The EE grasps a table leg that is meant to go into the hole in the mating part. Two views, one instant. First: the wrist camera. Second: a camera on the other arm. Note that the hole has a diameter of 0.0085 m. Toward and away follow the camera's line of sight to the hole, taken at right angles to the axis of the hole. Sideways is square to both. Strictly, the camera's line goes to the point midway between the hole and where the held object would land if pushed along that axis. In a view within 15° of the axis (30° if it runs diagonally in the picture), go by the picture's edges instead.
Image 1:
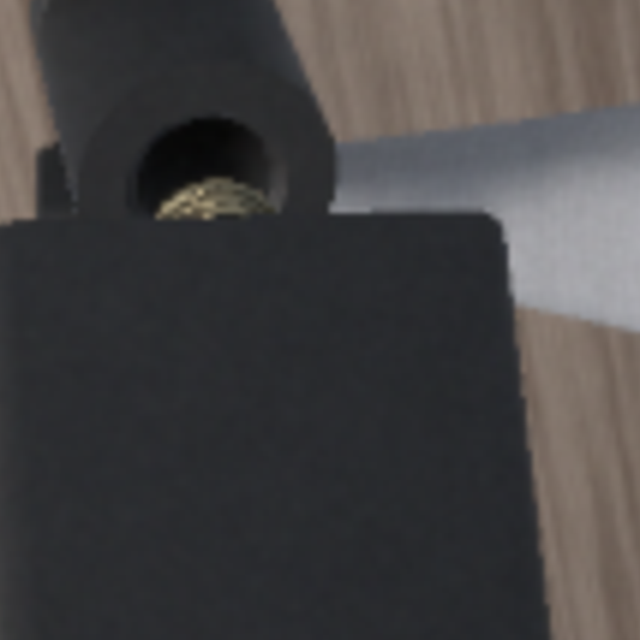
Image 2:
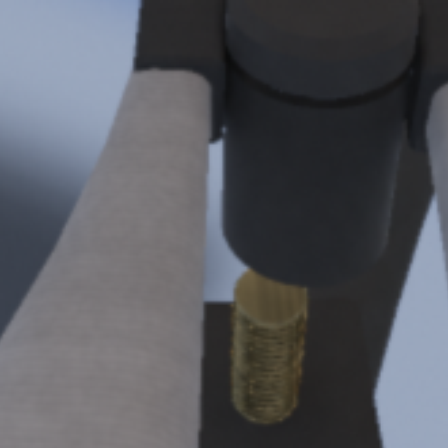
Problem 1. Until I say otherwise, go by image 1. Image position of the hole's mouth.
(206, 186)

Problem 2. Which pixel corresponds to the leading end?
(215, 239)

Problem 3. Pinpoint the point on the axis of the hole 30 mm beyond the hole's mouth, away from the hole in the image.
(294, 448)

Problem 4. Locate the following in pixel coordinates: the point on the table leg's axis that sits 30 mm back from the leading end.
(240, 543)

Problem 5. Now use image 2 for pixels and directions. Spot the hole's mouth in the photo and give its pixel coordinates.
(303, 223)

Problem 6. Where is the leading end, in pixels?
(270, 292)

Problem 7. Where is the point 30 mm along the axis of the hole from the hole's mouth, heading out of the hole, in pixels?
(288, 410)

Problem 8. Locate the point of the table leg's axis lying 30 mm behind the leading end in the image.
(261, 433)

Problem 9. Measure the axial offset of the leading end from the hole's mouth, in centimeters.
1.16 cm

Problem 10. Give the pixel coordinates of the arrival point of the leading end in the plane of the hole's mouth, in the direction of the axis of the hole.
(275, 214)

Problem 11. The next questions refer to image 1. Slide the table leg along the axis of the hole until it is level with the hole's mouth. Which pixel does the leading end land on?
(185, 148)

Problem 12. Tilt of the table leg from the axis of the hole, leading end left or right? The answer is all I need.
Right

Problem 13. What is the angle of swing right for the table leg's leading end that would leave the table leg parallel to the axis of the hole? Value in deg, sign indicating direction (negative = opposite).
-7

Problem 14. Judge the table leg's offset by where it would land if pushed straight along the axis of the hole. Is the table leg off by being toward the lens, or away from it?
Toward the lens, 2.9 mm.

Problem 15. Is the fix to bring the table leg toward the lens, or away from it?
Away from the lens, 2.9 mm.

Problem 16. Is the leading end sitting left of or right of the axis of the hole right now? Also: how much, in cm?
Left, 0.05 cm

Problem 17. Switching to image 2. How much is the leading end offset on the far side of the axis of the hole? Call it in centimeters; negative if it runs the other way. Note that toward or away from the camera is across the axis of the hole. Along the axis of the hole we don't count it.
+0.09

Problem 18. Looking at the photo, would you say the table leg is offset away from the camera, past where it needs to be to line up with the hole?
Yes

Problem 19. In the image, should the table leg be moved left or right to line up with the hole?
Right
